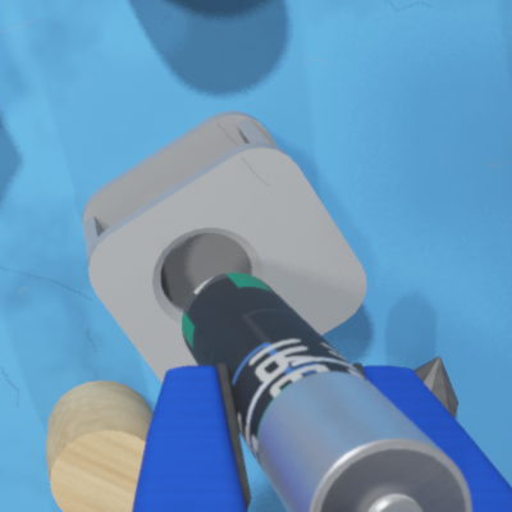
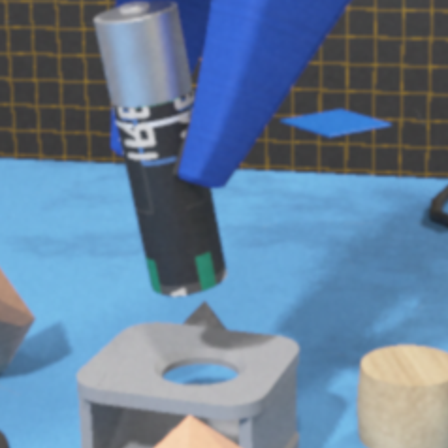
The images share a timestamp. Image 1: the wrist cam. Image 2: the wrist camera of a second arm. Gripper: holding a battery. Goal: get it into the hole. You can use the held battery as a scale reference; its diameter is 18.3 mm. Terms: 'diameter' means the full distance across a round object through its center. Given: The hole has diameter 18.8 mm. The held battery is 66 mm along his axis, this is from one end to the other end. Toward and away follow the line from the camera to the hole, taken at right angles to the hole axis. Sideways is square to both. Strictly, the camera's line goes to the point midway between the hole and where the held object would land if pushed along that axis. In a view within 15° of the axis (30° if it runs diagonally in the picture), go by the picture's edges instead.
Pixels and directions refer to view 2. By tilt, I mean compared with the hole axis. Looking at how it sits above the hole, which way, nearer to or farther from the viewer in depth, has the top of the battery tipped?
Toward the viewer
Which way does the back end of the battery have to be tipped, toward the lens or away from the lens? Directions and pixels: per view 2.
Away from the lens
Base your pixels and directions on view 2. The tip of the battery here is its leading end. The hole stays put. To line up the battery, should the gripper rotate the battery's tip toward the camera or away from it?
Rotate the tip 2° toward the camera.
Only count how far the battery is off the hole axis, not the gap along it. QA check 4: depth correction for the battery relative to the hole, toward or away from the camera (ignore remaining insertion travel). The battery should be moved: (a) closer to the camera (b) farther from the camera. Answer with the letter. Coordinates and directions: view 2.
b
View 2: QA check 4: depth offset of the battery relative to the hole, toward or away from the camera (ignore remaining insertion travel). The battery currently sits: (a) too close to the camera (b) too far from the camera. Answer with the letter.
a
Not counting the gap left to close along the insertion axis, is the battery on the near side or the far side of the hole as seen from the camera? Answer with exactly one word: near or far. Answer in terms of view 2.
near
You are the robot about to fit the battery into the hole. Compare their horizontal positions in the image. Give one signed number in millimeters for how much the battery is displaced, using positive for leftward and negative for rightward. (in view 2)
+2.0 mm
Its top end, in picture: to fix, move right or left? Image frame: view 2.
right
